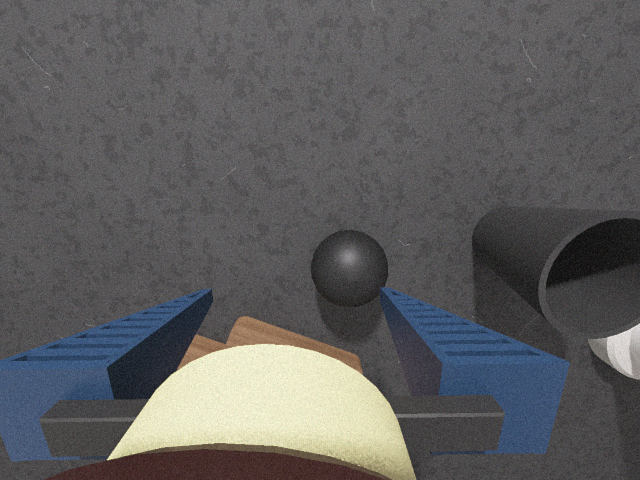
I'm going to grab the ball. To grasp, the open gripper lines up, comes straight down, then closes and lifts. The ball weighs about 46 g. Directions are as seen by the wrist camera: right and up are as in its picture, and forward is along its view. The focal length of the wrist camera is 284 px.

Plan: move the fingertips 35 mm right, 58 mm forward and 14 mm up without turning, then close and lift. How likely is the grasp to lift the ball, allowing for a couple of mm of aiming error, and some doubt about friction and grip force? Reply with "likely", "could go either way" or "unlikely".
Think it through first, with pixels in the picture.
Open fingertips: [297, 256] and [412, 255]
Their height above the table: 29 mm
Way in: clear.
The fingers overlap it by 23 mm from their tips.
Width at the pads: 50 mm
Once gripped, the pads press on it about 20° from head-on.
Weight: about 46 g
Center of mass: [349, 268], 10 mm horizontally from the middle of where it's gripped
The pads can hold that.
Answer: likely
